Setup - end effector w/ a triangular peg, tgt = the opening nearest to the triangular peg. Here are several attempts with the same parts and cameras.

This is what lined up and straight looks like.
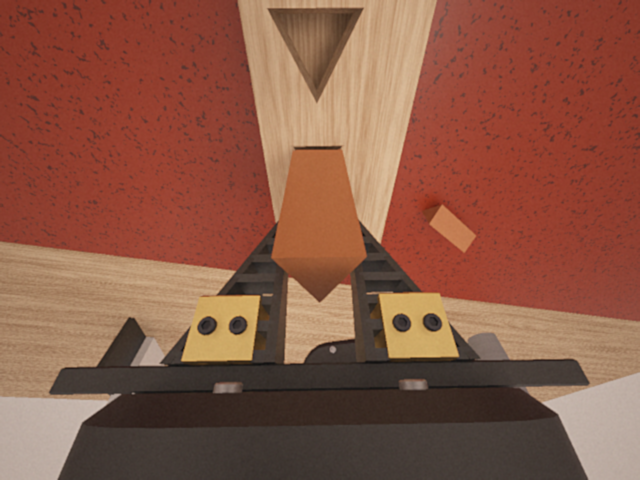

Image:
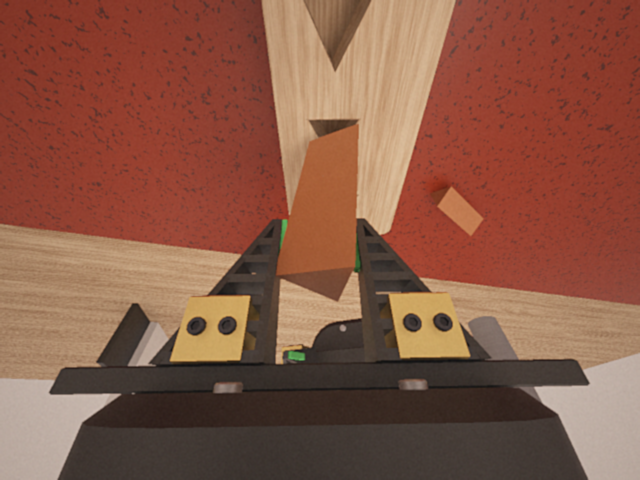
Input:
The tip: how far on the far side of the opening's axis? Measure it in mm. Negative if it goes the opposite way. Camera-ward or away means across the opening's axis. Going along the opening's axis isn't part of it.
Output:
1.6
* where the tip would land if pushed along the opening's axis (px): (336, 137)
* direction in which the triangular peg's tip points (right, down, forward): [0.12, -0.80, 0.59]
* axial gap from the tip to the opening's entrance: 12.1 mm

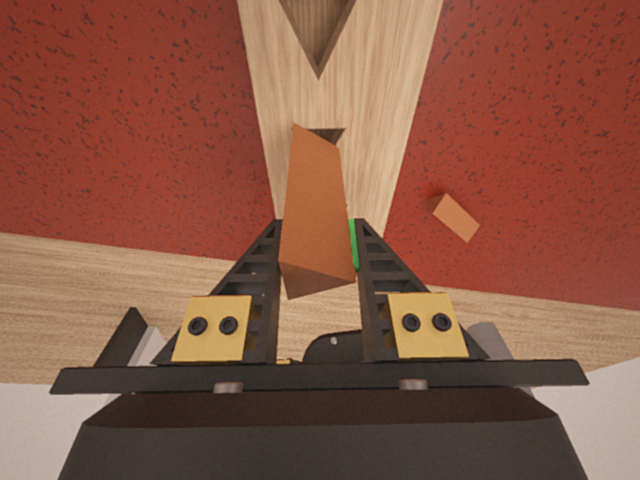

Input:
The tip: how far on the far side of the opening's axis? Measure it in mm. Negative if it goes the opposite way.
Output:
0.6
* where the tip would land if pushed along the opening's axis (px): (310, 145)
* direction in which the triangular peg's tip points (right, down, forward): [-0.02, -0.79, 0.61]
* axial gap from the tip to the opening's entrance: 3.2 mm

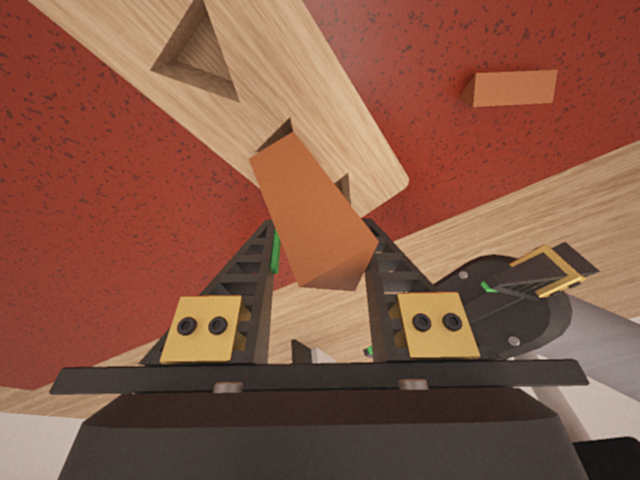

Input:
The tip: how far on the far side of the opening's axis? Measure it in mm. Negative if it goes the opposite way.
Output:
1.1
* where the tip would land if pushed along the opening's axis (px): (278, 147)
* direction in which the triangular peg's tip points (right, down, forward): [-0.38, -0.69, 0.61]
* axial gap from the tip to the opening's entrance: 12.9 mm

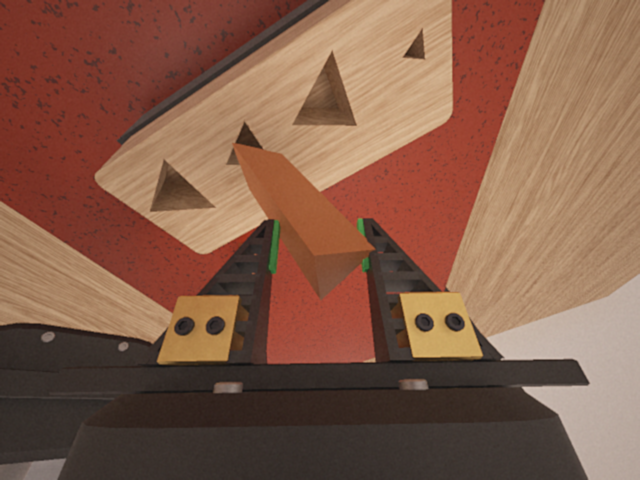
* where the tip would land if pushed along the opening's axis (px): (254, 151)
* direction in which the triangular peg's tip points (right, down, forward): [-0.50, -0.63, 0.59]
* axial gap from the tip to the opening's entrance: 15.0 mm

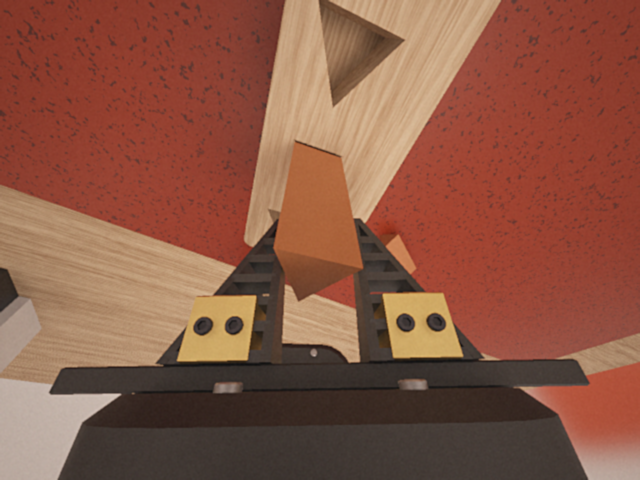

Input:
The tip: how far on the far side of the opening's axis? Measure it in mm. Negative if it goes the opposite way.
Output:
0.1
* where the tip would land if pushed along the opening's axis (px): (314, 162)
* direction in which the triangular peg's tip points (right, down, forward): [-0.01, -0.68, 0.74]
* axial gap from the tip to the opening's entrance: 1.4 mm

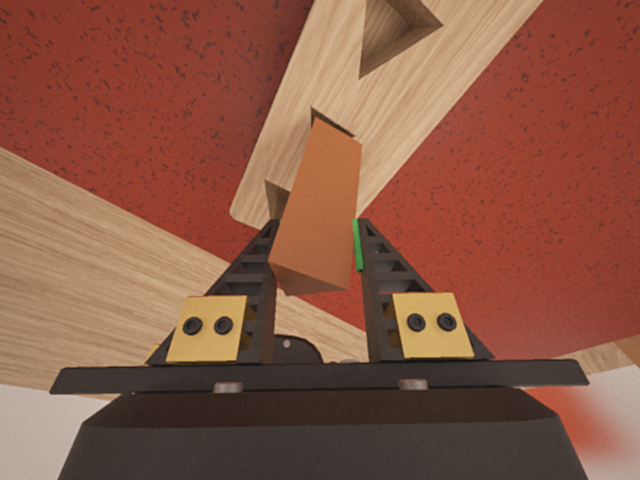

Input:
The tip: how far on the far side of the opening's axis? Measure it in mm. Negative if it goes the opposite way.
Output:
2.4
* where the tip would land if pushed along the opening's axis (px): (331, 139)
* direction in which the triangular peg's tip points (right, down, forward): [0.16, -0.81, 0.56]
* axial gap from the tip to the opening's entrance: 6.3 mm

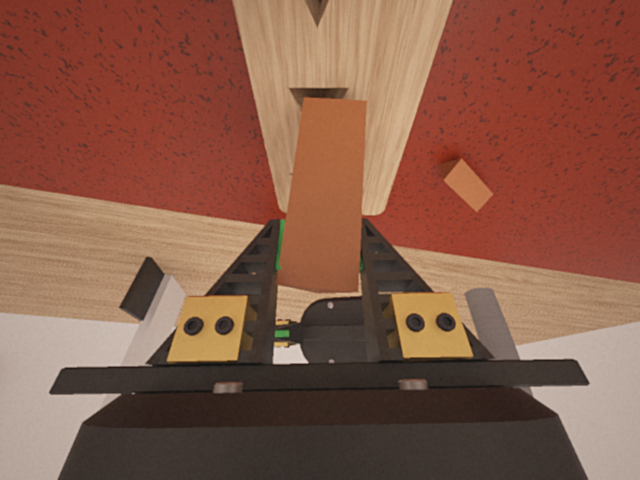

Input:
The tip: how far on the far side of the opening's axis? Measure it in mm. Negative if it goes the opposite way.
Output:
-1.1
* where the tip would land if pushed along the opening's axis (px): (334, 105)
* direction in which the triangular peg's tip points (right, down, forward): [0.09, -0.95, 0.29]
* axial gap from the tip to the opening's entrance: 8.5 mm
